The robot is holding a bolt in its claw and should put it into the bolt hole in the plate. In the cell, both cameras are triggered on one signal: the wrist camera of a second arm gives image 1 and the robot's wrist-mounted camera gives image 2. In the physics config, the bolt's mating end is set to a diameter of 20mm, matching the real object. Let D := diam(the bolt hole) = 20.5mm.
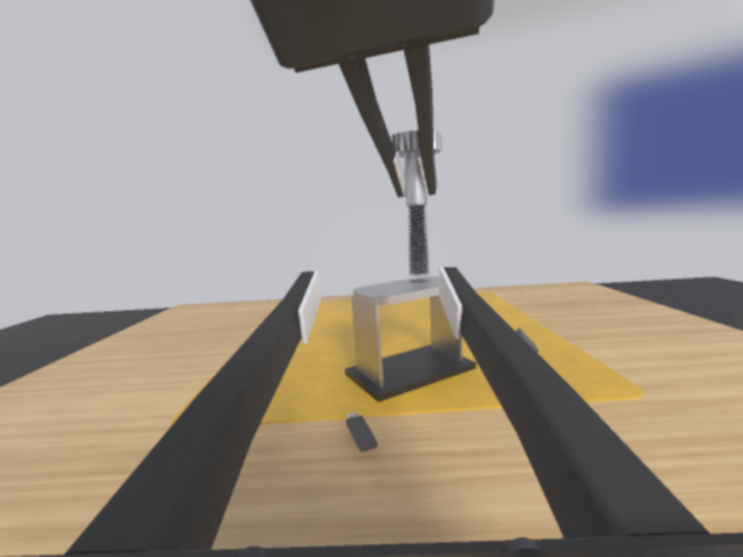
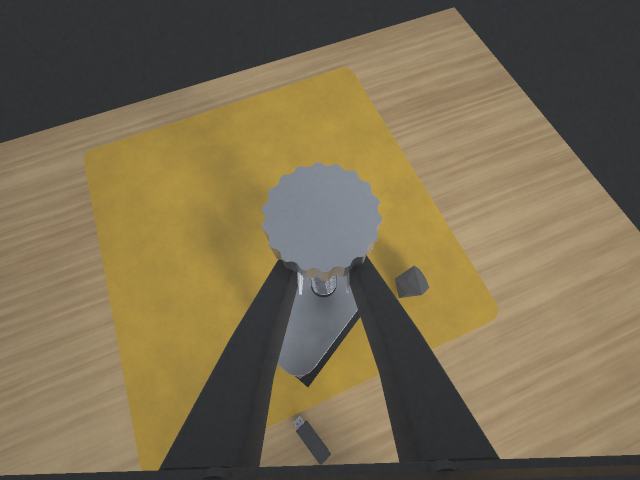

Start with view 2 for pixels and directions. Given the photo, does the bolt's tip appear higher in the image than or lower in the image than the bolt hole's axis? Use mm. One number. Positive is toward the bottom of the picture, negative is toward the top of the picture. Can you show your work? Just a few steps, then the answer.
Leading end at (323, 282), bolt hole at (323, 284)
Gap along the axis ≈ 6.6 mm
Pushed straight in, it lands at (323, 284)
Its miss has a component of 0.1 px toward the bottom of the picture
Scale that way ≈ 1.25 px/mm
Offset = 0.1 / 1.25 = 0.1 mm
Answer: 0.1
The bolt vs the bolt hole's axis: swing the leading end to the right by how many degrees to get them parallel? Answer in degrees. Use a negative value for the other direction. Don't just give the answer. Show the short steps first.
Leading end at (323, 282)
50 mm back along its center line: (323, 264)
If it were straight, that would be at (323, 264)
The difference has a component of 0.2 px to the left
At about 1.62 px/mm, that's 0.2 / 1.62 = 0.1 mm
Its top leans asin(0.1 / 50) = 0° that way
Answer: 0
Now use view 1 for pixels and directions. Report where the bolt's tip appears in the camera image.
(419, 274)
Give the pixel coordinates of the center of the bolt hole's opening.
(419, 281)
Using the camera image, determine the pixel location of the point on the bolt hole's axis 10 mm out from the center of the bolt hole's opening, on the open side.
(419, 270)
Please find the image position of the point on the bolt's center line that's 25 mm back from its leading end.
(418, 247)
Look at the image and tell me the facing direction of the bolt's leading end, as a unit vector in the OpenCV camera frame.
[0.06, 0.98, 0.17]
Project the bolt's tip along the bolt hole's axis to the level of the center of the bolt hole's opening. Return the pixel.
(419, 281)
